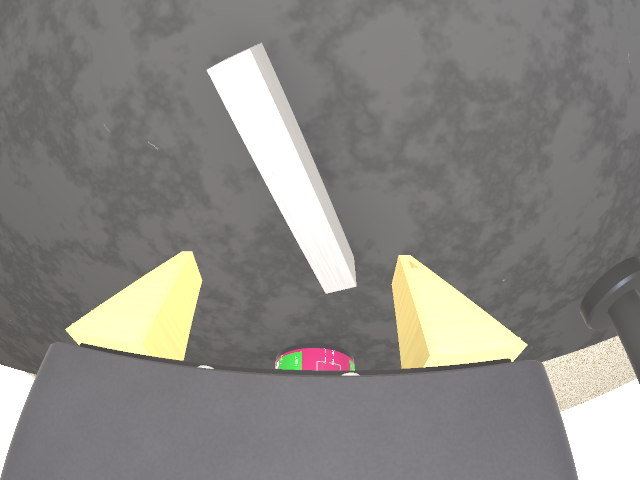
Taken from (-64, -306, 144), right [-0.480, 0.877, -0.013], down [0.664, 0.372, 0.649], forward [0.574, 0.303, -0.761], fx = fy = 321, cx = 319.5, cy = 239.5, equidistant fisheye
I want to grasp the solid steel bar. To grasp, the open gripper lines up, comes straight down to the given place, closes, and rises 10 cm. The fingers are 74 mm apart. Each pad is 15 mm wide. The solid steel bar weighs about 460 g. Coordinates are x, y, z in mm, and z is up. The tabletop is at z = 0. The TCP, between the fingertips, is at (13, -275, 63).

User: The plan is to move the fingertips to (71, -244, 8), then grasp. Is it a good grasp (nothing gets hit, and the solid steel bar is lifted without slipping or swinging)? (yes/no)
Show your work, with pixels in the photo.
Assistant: Open fingertips: (248, 277) and (364, 279)
Their height above the table: 8 mm
Way in: clear.
The fingers overlap it by 16 mm from their tips.
They only catch its edge, so the first finger pushes it aside.
Answer: no

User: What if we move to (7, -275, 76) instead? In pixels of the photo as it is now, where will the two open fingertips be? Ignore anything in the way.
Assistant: (190, 282) and (413, 286)

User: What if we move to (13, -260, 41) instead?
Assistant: (243, 243) and (413, 246)
